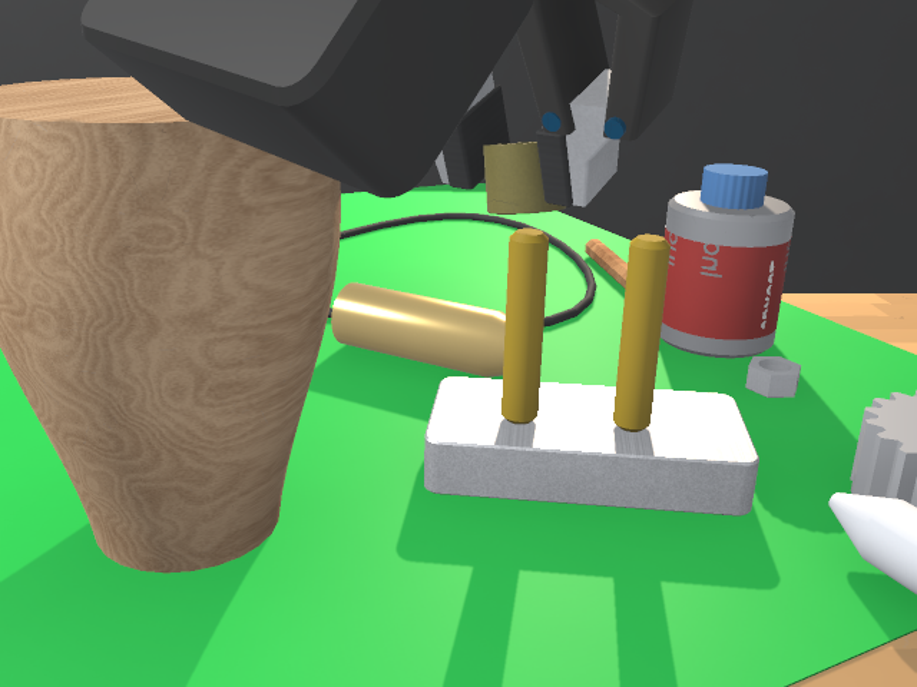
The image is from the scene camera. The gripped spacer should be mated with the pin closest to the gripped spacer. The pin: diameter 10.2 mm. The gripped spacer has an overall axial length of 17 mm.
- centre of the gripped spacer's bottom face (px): (527, 210)
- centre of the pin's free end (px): (529, 231)
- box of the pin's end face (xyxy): [516, 228, 542, 235]
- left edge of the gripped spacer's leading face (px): (487, 212)
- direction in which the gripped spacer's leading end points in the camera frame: [0.07, 0.97, 0.22]
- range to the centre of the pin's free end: 24.0 cm

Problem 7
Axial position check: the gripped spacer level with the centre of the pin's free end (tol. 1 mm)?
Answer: no
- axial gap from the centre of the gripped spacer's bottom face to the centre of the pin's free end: 0.006 m
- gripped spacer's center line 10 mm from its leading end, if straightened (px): (529, 170)
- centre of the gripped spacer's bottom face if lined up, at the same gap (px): (530, 209)
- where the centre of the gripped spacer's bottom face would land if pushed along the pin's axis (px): (525, 233)

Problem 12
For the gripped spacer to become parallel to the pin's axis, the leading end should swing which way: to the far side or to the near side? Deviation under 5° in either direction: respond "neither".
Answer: far side

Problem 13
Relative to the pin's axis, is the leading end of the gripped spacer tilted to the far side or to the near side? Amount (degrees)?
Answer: 9° to the near side

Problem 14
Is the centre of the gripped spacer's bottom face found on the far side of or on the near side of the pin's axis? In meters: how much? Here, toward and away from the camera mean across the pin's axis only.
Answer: 0.002 m to the near side

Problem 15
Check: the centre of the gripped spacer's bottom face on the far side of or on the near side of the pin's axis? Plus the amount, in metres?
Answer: 0.002 m to the near side

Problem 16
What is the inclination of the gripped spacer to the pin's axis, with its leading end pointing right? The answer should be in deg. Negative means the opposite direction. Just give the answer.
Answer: +6

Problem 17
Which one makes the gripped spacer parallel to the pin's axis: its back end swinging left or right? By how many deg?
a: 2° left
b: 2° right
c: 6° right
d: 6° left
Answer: c
